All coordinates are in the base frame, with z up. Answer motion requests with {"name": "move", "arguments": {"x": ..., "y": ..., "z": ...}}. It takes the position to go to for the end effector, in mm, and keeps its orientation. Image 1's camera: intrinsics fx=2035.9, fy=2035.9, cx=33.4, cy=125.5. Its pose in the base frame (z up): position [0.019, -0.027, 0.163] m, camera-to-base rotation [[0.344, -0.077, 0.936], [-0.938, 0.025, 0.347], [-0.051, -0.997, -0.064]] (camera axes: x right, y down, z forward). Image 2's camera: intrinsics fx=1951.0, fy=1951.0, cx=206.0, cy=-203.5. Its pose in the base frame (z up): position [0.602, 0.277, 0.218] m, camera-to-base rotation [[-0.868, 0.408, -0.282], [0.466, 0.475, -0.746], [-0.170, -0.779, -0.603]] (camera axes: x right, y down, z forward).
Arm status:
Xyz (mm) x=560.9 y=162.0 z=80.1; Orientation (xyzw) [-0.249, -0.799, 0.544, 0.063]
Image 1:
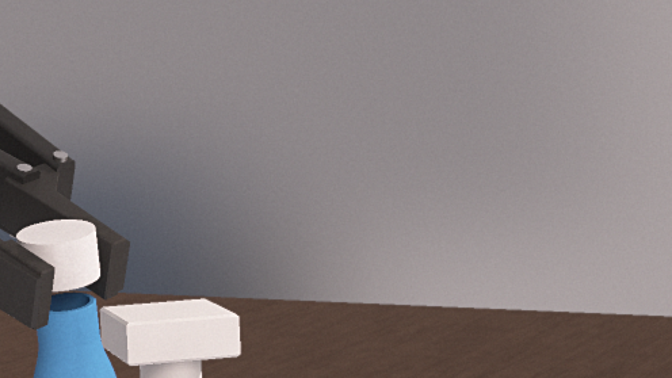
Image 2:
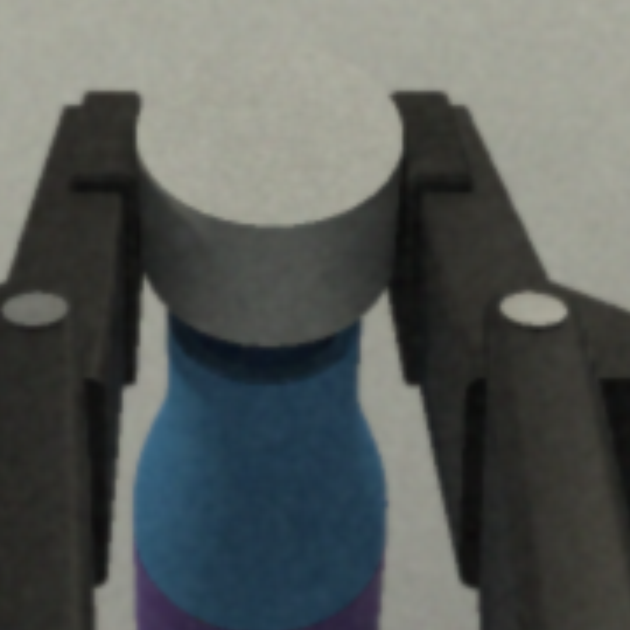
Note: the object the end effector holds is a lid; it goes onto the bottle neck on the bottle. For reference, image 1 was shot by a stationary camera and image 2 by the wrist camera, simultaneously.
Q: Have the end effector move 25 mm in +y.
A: {"name": "move", "arguments": {"x": 560.9, "y": 187.0, "z": 80.1}}

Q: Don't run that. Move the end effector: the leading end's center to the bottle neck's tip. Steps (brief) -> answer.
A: Now at x=560.9 y=162.0 z=80.1
Move by x=1.4 y=-0.2 z=-7.0
x: 560.9 + 1.4 = 562.3
y: 162.0 - 0.2 = 161.8
z: 80.1 - 7.0 = 73.1
Final answer: {"name": "move", "arguments": {"x": 562.3, "y": 161.8, "z": 73.1}}

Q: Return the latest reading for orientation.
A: [-0.249, -0.799, 0.544, 0.063]
